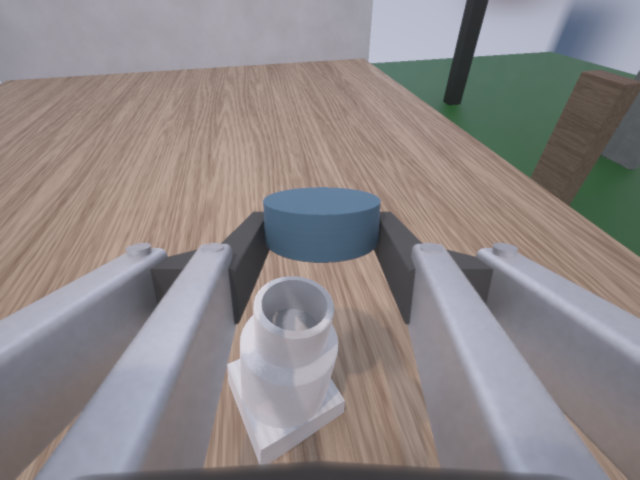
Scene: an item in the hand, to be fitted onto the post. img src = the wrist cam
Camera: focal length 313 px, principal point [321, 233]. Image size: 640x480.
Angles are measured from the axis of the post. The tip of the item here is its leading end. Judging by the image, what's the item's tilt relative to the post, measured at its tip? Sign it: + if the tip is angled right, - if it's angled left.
9°
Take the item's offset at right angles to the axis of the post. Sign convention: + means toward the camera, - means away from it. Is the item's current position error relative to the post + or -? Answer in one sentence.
The error is -.
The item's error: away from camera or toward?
Away from the camera.
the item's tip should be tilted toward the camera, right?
no
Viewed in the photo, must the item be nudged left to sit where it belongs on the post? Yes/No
Yes
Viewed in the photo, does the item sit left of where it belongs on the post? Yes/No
No
